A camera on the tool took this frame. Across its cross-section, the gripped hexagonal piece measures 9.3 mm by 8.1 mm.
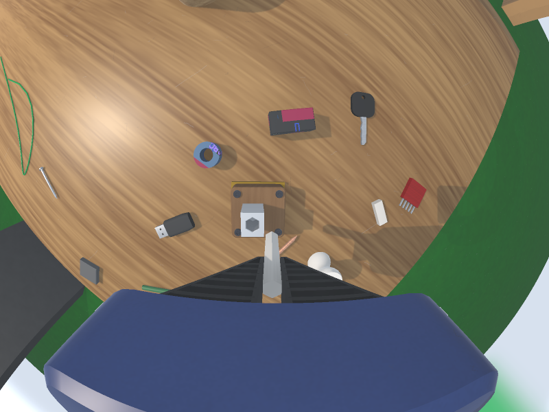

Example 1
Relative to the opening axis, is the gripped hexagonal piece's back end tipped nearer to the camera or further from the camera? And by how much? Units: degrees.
1.8° nearer
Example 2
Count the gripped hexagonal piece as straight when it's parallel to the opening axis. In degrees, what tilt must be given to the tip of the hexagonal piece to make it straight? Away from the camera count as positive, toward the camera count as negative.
-1.8°
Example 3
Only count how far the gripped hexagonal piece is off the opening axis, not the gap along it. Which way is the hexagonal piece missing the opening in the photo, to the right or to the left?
It's missing it to the right.
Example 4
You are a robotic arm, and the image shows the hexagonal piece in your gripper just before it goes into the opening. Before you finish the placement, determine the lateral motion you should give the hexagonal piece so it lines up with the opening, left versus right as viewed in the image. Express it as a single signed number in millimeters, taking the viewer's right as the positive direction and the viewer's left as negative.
-12.6 mm
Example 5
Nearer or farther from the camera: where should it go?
nearer
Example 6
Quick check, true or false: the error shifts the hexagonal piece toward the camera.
False
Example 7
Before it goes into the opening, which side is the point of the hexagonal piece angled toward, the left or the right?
It's angled toward the right.
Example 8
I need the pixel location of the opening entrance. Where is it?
(252, 224)
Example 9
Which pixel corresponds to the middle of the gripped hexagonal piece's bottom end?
(271, 237)
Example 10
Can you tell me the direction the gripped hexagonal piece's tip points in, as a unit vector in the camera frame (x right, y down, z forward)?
[-0.02, -0.22, 0.98]
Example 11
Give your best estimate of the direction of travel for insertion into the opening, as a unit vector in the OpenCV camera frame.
[-0.08, -0.24, 0.97]
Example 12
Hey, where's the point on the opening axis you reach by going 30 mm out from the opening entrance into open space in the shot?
(251, 241)
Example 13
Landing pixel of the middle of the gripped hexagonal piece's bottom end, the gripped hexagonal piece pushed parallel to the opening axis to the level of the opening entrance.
(270, 232)
